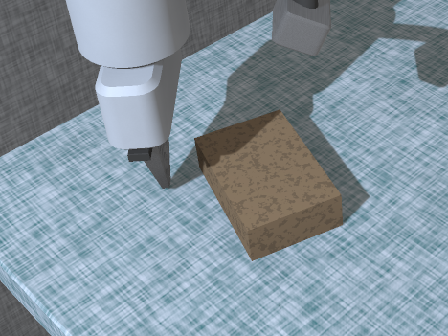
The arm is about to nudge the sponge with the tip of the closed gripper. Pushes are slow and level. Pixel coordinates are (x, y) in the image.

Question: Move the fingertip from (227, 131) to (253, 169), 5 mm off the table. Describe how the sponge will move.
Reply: It slides along with almost no turn.
